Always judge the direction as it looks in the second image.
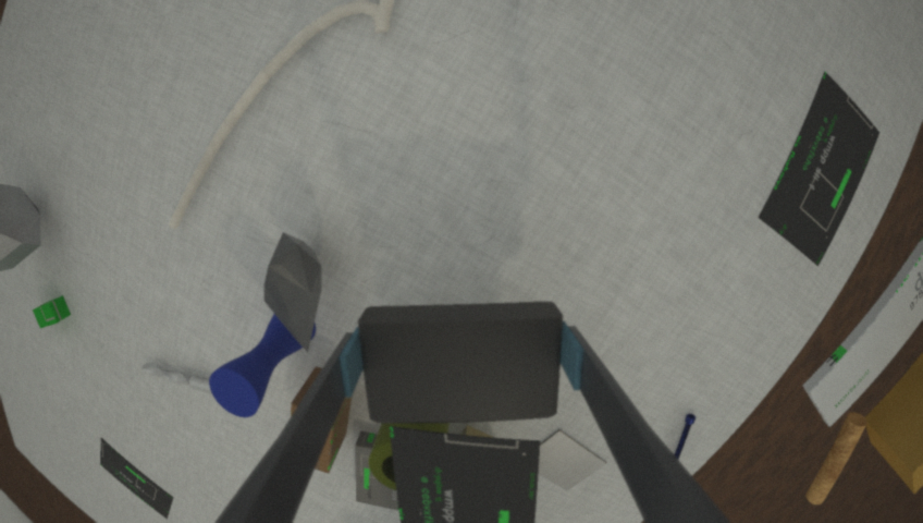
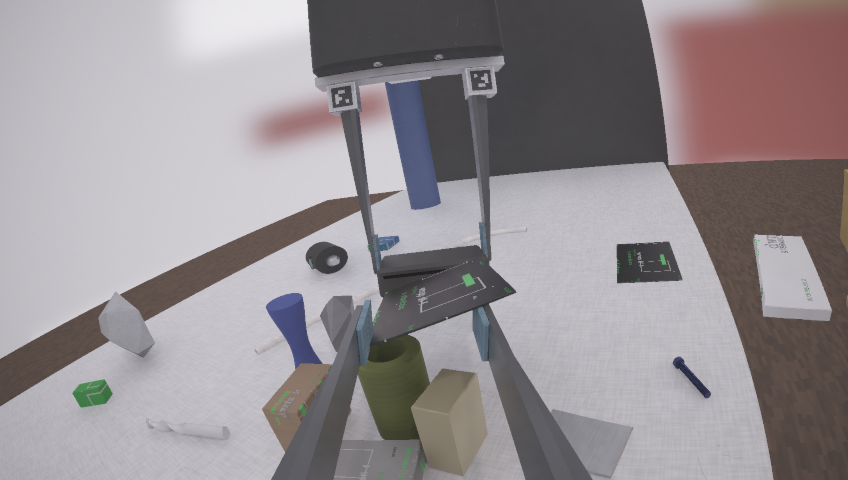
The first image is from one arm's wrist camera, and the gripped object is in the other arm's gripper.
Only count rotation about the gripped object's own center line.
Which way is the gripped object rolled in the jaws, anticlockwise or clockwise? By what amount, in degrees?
anticlockwise, 19°
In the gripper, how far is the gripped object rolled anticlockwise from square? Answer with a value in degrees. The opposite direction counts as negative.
19
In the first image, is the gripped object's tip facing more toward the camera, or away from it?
toward
